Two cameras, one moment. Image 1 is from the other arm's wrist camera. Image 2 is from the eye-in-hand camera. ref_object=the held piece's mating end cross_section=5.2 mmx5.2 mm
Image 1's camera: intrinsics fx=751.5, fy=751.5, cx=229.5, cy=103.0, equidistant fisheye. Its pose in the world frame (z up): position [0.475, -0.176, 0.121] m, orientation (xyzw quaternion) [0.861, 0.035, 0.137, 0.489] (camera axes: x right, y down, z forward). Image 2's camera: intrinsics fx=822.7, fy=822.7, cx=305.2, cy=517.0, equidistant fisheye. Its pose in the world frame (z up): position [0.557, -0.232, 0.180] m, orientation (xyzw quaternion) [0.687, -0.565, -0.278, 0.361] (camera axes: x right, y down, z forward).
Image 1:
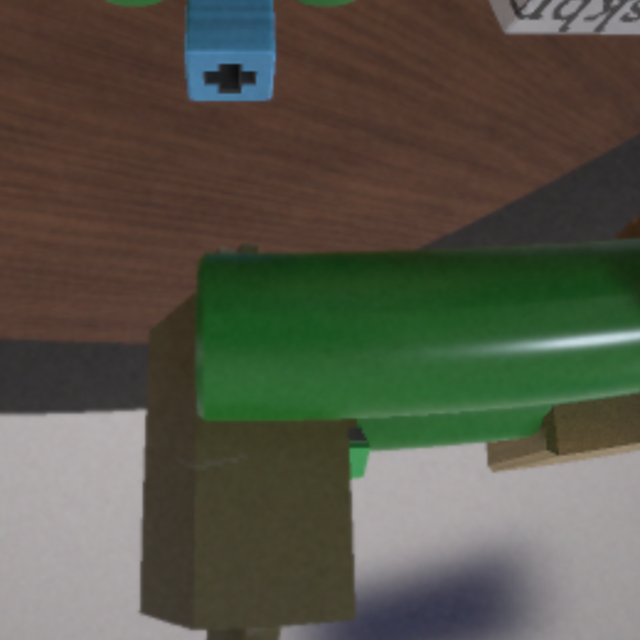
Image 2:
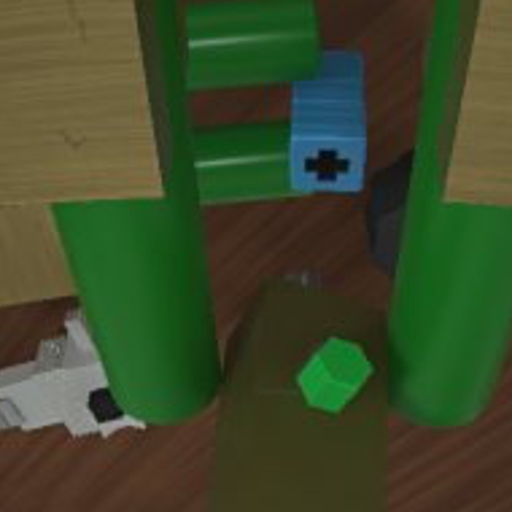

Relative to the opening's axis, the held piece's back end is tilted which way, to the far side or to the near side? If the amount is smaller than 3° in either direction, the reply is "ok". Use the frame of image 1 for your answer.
ok

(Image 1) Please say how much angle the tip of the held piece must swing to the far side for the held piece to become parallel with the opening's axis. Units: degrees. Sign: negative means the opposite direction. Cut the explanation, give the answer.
-2

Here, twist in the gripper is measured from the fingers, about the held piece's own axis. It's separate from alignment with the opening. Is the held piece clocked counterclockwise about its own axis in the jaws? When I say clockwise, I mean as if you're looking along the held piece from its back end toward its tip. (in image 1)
No

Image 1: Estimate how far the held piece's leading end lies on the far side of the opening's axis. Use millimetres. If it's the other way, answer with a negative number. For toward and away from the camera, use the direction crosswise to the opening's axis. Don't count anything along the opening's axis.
-2.6

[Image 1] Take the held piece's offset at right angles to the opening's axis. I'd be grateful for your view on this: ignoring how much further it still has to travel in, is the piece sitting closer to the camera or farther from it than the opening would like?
closer

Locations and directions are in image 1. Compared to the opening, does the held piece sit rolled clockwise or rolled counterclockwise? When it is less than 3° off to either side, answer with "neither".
Clockwise

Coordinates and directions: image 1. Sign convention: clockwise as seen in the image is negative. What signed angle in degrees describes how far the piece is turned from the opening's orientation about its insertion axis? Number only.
-23

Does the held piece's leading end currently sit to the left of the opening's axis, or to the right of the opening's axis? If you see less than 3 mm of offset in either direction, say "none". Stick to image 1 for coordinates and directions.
none
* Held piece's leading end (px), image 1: x=240, y=253
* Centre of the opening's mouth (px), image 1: x=230, y=78
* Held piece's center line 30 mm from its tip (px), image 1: x=241, y=549
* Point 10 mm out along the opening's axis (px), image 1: x=230, y=151
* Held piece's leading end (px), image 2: x=306, y=280
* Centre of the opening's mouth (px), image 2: x=327, y=166
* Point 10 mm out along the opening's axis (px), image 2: x=327, y=213
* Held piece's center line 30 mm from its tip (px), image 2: x=292, y=495
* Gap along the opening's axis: 23.3 mm
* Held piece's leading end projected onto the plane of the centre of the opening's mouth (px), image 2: x=309, y=160
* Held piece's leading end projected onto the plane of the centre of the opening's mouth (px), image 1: x=239, y=66

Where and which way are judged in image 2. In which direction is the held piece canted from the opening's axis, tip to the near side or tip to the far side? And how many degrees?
0°
